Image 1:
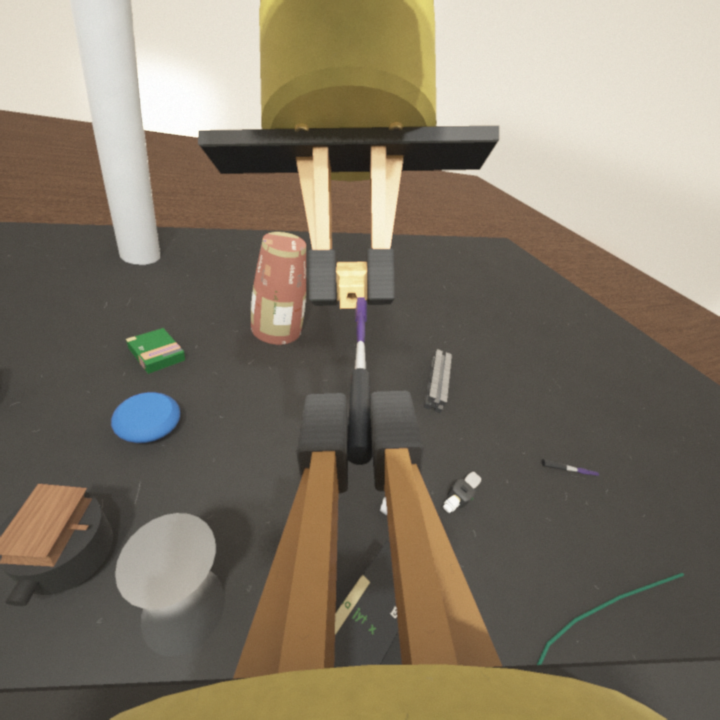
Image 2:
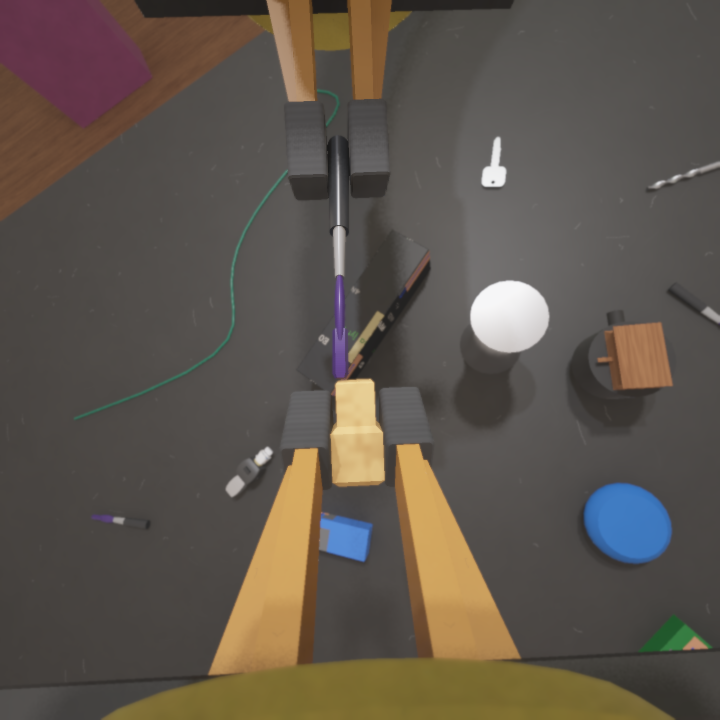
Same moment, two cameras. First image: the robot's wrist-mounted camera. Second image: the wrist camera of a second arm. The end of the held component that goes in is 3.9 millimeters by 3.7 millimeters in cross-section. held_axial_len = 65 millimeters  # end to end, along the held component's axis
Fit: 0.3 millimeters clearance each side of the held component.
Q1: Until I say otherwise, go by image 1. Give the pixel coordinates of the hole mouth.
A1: [351, 297]
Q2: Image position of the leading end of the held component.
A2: [361, 299]
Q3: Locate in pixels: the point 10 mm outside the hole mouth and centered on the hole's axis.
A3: [351, 308]
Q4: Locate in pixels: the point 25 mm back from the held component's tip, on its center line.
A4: [360, 344]
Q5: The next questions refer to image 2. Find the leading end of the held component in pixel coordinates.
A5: [340, 378]
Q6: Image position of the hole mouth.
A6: [354, 380]
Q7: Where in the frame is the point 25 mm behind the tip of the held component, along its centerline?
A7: [339, 282]
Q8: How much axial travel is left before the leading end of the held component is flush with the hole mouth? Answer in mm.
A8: 1 mm
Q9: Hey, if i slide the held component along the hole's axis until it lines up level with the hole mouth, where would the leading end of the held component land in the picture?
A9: [340, 381]
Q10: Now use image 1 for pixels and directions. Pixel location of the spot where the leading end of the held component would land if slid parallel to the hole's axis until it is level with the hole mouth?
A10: [361, 298]
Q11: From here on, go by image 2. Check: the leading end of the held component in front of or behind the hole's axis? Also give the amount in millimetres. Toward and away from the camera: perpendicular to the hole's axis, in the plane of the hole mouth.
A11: behind, 1 mm
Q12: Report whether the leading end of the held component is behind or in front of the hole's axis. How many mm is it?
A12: behind, 1 mm
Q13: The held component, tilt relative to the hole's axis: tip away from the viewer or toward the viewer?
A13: toward
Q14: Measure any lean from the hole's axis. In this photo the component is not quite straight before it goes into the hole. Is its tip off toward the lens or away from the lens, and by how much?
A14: Toward the lens, 11°
